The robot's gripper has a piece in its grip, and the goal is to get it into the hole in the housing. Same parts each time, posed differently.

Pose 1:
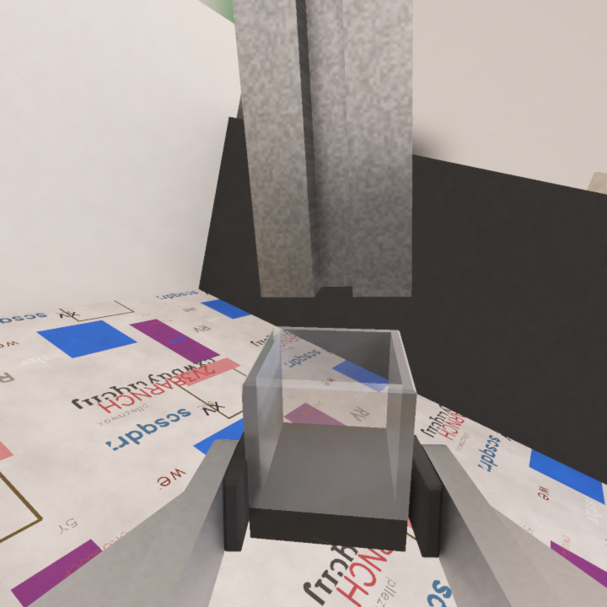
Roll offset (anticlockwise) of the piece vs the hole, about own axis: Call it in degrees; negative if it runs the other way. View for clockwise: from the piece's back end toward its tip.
-6

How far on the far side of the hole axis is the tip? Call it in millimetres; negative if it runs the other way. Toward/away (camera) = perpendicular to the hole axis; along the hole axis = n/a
0.2

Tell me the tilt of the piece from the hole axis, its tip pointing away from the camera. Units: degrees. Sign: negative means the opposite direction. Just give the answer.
0

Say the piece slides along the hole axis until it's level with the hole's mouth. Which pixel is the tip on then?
(342, 352)

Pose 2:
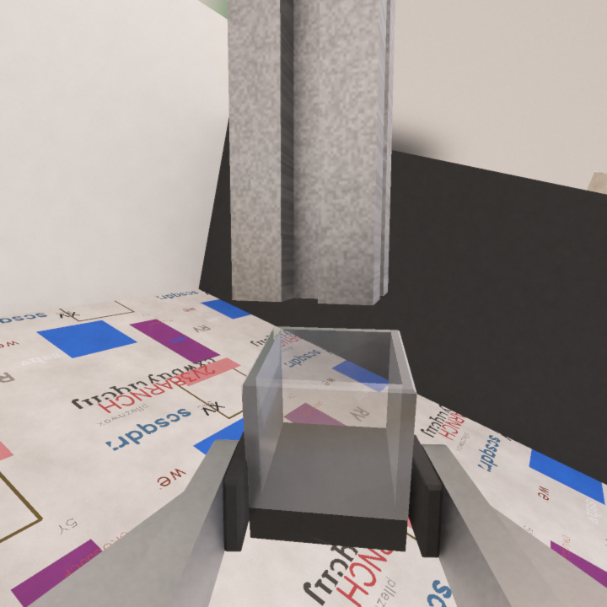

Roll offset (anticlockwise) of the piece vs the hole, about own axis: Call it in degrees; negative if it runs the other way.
-10

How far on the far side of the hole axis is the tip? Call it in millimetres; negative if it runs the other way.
1.1

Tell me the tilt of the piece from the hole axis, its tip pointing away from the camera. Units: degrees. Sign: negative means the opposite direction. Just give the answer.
-10

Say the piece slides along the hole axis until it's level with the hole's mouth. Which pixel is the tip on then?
(317, 349)
